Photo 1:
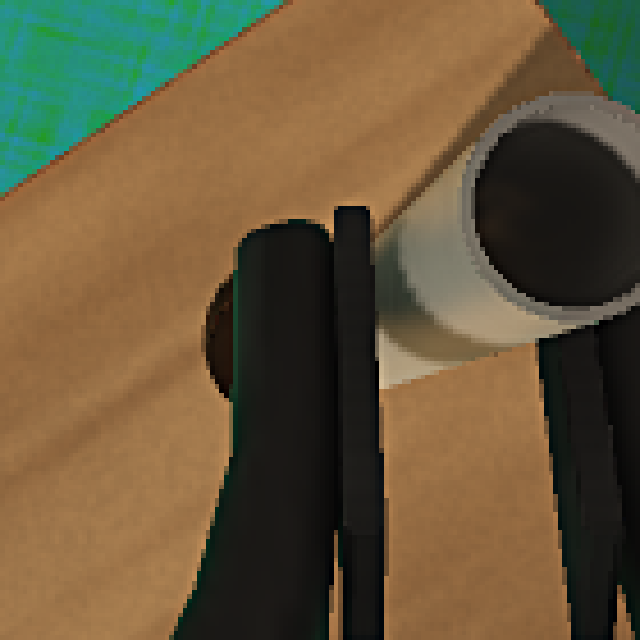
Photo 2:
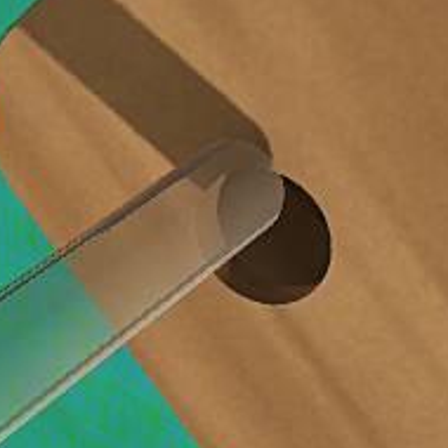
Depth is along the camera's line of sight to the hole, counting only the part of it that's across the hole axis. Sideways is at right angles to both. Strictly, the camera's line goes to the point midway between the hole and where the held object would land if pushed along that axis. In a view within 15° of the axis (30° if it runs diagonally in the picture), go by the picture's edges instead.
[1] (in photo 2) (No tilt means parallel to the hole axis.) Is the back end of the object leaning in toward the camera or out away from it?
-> toward

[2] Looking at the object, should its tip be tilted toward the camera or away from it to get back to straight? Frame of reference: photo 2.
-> toward

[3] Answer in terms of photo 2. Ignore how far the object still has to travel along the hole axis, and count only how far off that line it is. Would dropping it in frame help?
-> Yes

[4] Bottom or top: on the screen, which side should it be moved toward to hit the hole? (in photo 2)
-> bottom

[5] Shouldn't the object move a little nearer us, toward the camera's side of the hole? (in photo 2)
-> No

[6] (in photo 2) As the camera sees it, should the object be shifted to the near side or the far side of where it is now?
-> the far side

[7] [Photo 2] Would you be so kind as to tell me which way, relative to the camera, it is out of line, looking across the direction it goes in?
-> Toward the camera
